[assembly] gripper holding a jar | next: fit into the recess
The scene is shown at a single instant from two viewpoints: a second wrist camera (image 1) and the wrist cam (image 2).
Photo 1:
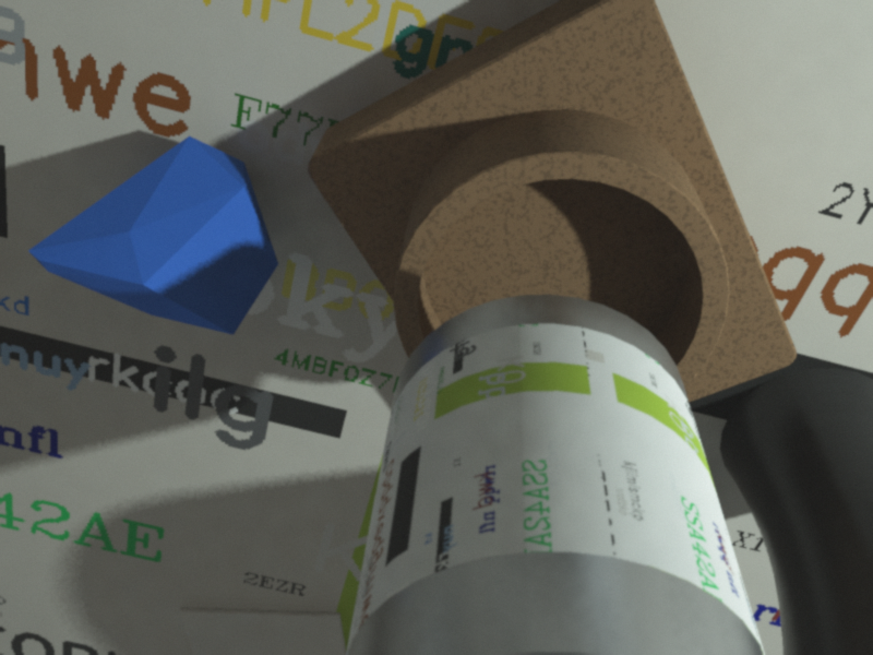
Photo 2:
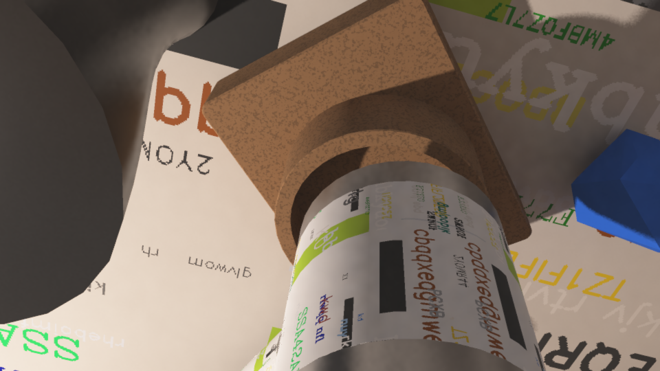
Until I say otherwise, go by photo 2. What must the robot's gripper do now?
Shift the jar 6.0 mm to the left and 11.4 mm further from the camera. Then push it straight in.

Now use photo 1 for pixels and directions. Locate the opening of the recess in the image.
(558, 310)

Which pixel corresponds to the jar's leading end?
(537, 413)

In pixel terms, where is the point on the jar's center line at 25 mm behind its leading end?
(541, 493)

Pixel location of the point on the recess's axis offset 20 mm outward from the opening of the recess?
(562, 358)

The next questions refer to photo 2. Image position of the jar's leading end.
(399, 244)

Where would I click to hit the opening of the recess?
(381, 226)

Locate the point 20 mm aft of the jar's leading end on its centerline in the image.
(401, 286)

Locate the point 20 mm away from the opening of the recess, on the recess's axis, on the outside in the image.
(381, 261)

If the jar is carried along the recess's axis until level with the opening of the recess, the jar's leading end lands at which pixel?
(397, 200)

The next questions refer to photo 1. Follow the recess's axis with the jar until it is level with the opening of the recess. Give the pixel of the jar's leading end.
(533, 350)
